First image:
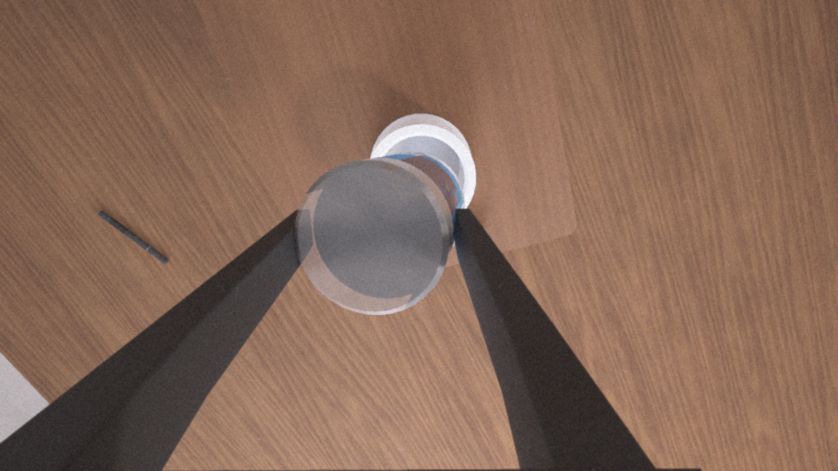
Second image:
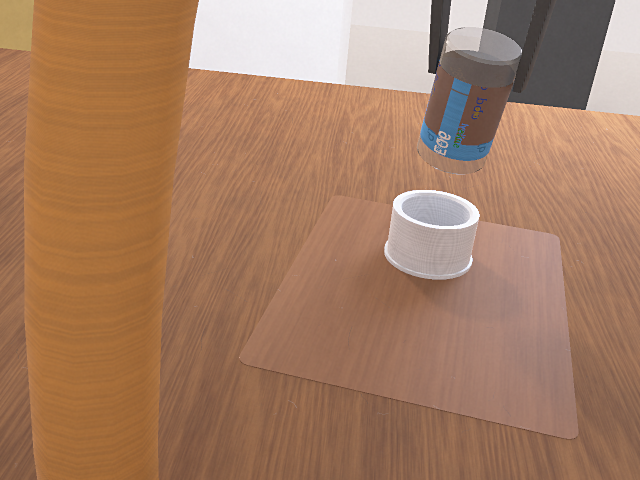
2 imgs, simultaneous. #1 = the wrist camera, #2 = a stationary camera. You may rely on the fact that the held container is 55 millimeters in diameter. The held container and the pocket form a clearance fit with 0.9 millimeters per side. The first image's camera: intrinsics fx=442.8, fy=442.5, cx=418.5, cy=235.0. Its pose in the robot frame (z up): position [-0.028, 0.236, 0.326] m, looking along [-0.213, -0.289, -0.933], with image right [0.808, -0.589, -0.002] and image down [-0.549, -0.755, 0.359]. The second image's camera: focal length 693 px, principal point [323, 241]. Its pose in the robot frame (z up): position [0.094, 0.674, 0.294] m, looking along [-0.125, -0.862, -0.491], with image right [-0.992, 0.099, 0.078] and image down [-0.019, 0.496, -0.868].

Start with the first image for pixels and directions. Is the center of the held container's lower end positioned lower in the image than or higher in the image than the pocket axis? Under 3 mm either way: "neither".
neither
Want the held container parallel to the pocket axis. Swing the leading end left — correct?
Yes
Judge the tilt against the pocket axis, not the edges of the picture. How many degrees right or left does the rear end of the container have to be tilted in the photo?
9° right.
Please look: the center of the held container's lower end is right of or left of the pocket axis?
Left
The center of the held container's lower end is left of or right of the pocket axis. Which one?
Left
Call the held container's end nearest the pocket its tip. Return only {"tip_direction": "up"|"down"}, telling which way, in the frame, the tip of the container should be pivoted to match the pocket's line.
{"tip_direction": "up"}
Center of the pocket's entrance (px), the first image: [421, 180]
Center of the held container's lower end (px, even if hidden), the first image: [414, 203]
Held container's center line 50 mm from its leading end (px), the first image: [395, 218]
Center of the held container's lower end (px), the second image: [450, 155]
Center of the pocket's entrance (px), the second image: [436, 208]
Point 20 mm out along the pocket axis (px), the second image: [440, 186]
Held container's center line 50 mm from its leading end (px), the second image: [467, 99]
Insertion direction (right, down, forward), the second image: [-0.08, 0.87, 0.49]
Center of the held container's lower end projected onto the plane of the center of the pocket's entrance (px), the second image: [440, 209]
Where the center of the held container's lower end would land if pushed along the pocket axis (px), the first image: [415, 181]
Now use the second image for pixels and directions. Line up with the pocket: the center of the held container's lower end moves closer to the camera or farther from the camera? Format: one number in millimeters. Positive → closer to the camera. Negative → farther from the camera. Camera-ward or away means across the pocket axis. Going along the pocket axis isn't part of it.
-0.3
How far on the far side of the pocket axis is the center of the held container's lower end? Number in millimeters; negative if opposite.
-0.3
